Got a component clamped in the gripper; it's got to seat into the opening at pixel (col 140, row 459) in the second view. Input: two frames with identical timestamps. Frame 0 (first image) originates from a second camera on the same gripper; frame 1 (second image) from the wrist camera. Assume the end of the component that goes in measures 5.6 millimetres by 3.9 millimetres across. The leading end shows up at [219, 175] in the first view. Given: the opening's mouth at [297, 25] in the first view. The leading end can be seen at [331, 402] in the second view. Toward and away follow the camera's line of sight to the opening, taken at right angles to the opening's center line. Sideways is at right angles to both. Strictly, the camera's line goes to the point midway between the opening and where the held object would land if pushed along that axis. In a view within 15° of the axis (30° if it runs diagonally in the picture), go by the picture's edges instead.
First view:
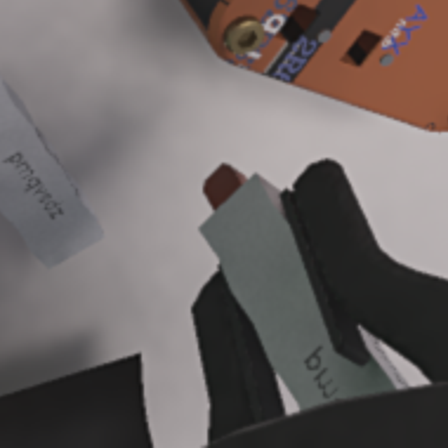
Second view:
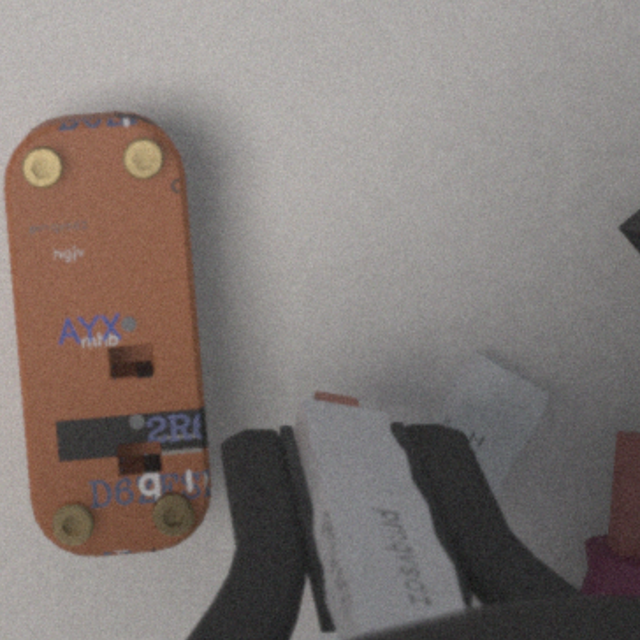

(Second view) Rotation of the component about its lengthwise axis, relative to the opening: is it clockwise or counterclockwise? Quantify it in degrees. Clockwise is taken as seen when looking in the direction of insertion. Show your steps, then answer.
Across its leading end, its midline runs from [317, 400] to [346, 405]
Matched to the opening, that would run from [317, 403] to [346, 402]
So it's rolled about 14° clockwise
Answer: clockwise, 14°
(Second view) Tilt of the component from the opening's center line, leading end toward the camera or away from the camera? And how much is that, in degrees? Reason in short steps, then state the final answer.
If it were straight, the component would be seen about 20° from end-on
It's seen about 24° from end-on
Its tail end leans 24 - 20 = 4° away from the camera, so its leading end points toward the camera
Answer: toward, 4°
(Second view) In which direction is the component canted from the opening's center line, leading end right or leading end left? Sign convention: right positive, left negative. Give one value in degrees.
+6
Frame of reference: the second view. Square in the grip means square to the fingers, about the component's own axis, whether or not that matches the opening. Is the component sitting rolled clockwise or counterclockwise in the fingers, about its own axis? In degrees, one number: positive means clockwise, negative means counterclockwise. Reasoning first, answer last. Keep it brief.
Across its leading end, its midline runs from [317, 400] to [346, 405]
Square in the fingers, that would run from [317, 403] to [346, 402]
So it's rolled about 10° clockwise
Answer: +10
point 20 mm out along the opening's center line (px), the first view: [378, 126]
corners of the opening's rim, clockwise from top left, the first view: [299, 4], [320, 12], [295, 45], [273, 37]
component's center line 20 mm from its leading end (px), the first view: [279, 275]
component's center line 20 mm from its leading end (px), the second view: [354, 474]
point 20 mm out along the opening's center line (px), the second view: [146, 520]
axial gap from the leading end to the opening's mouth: 0.4 mm
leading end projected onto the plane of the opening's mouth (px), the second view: [331, 402]
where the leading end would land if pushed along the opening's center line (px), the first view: [217, 173]
